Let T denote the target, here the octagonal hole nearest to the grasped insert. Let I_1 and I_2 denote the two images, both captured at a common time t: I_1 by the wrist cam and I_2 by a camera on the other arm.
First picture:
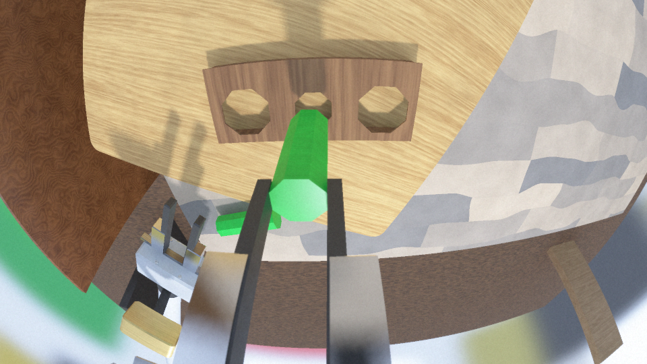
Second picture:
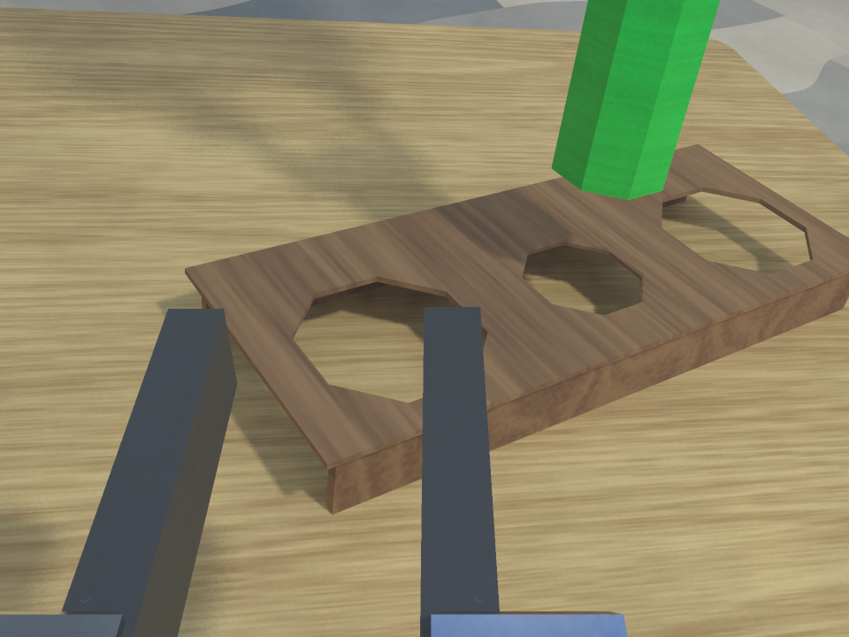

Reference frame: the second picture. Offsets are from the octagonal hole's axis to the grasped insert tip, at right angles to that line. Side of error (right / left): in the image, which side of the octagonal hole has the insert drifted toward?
Left

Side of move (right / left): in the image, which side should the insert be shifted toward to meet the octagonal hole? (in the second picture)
Right

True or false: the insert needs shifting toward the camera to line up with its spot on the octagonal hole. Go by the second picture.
False

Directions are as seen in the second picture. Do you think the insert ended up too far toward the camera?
Yes
